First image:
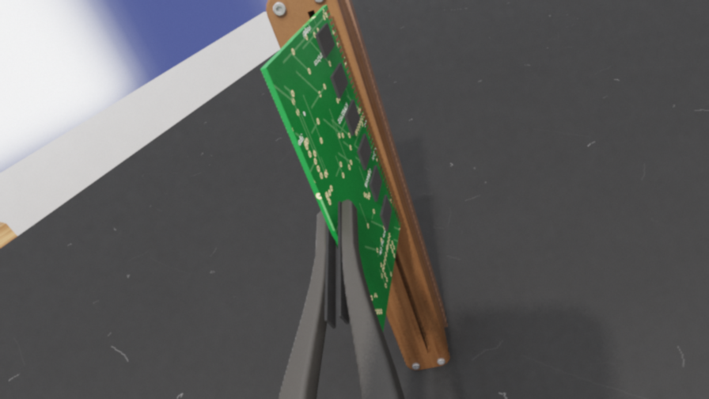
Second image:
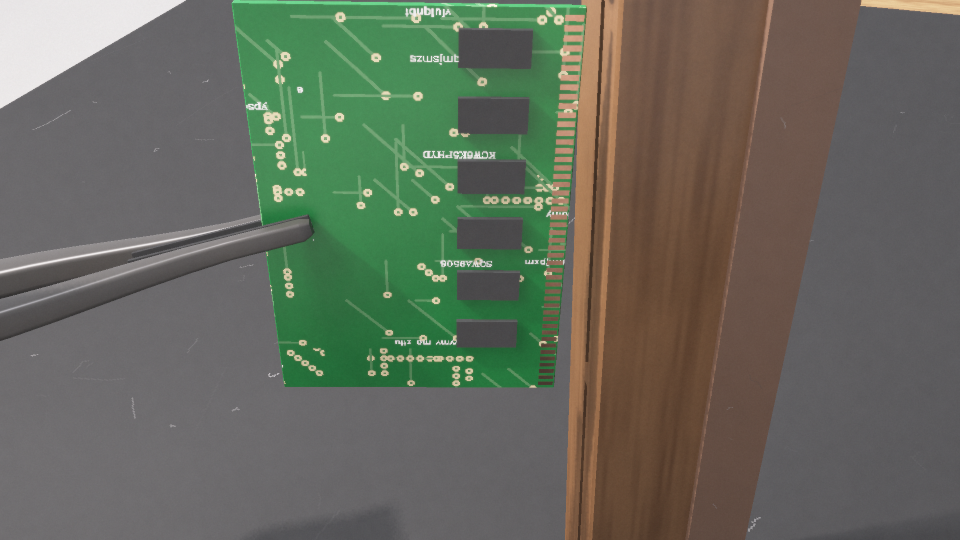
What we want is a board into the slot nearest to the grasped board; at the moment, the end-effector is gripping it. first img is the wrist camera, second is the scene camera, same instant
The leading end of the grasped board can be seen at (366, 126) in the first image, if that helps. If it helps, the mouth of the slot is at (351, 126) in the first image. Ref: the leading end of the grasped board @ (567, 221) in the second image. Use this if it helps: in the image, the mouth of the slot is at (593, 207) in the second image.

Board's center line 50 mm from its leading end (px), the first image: (341, 195)
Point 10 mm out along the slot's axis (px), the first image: (350, 137)
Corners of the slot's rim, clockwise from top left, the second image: (601, 5), (604, 9), (588, 363), (585, 357)
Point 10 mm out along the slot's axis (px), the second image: (550, 213)
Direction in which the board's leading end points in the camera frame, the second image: [1.00, 0.01, 0.02]
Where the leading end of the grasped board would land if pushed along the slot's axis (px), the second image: (603, 217)
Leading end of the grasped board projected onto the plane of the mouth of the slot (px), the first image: (366, 118)
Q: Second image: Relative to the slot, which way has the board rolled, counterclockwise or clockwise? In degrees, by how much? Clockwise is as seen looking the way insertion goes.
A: Counterclockwise, 1°
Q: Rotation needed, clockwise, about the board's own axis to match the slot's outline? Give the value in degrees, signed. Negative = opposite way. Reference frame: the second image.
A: 1
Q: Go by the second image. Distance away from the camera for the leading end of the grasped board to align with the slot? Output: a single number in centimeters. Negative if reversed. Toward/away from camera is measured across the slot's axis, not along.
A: 0.7
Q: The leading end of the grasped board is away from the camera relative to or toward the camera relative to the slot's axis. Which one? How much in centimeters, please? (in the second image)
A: Toward, 0.7 cm
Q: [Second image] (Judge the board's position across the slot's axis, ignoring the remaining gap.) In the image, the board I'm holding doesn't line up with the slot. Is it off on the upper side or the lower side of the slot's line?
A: lower
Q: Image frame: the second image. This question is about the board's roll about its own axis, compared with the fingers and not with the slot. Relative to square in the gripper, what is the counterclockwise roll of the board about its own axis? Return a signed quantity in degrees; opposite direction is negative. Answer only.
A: -9
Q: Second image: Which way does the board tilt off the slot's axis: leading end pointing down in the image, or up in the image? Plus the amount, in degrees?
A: Down, 8°
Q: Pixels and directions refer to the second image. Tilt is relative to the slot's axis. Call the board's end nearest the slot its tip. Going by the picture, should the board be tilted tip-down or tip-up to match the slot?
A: tip-up
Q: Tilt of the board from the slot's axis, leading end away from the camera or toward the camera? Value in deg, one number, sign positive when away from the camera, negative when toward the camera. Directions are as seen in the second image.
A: -6
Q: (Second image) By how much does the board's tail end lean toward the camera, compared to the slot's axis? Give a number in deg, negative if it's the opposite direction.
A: -6
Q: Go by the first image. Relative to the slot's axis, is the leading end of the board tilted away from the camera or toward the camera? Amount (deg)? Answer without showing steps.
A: 0°
